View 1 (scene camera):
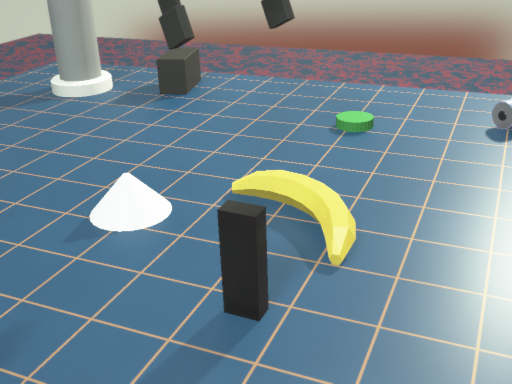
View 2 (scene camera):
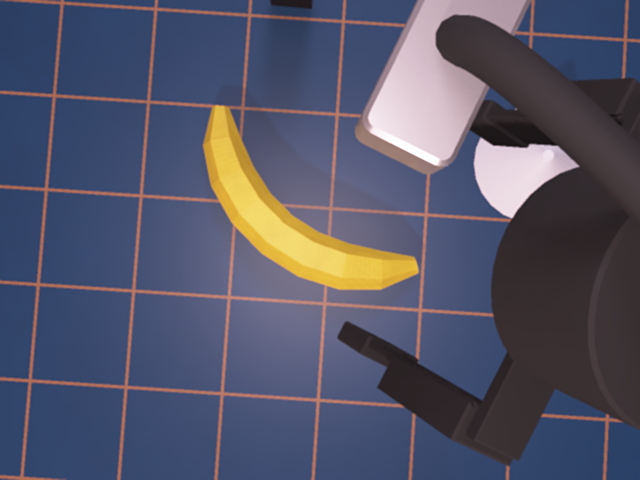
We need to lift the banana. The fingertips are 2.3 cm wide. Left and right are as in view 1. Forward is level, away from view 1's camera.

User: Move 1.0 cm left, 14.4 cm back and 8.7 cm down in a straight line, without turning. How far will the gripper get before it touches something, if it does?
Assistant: All the way
